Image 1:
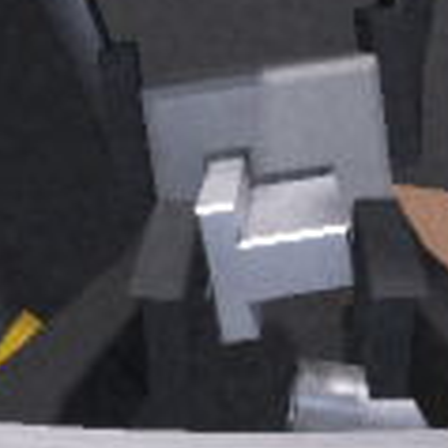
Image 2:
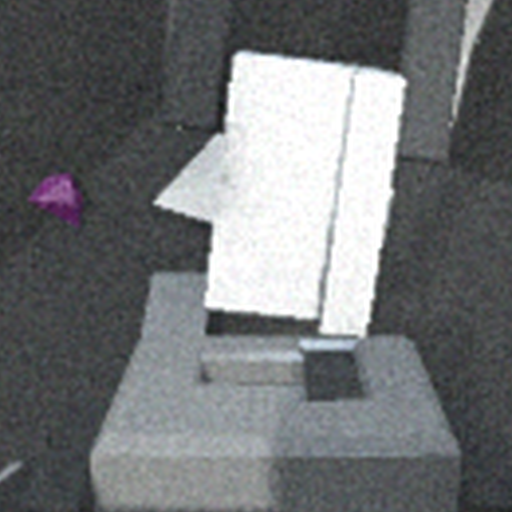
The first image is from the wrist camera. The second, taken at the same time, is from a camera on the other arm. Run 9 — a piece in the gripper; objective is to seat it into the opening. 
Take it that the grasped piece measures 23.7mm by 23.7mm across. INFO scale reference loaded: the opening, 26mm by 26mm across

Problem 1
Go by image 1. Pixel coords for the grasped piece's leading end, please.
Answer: [280, 208]

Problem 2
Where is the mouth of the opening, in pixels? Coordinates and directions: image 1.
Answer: [275, 206]

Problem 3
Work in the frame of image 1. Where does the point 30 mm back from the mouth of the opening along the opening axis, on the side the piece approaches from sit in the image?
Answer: [295, 244]

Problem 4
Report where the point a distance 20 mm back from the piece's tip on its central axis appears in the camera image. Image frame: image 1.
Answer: [280, 236]

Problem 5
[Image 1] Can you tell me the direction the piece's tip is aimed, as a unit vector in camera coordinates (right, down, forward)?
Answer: [0.02, -0.12, 0.99]

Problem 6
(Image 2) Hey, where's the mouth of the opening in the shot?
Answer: [280, 368]

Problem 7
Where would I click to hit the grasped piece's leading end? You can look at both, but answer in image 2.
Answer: [281, 308]

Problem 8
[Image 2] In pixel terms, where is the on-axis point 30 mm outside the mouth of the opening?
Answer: [280, 186]

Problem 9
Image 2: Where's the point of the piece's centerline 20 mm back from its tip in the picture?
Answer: [297, 184]

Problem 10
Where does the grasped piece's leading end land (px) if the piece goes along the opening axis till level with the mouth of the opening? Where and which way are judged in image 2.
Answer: [281, 373]

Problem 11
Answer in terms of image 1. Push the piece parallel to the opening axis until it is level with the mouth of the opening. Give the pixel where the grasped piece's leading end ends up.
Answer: [273, 196]

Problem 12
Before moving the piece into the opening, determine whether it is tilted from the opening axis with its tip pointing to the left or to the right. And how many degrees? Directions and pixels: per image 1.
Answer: 7° right

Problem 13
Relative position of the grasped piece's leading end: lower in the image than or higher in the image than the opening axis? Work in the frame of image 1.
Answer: Higher

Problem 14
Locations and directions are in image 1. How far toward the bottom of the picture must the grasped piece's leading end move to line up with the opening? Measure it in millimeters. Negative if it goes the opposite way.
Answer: 2.1

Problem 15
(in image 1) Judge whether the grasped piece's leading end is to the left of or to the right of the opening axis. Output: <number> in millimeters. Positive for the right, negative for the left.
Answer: -0.5

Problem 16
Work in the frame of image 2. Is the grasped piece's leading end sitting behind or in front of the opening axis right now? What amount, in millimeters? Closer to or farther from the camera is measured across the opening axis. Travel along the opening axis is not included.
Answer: 2.2 mm in front

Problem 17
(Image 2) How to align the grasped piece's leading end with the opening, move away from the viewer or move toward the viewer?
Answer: Away
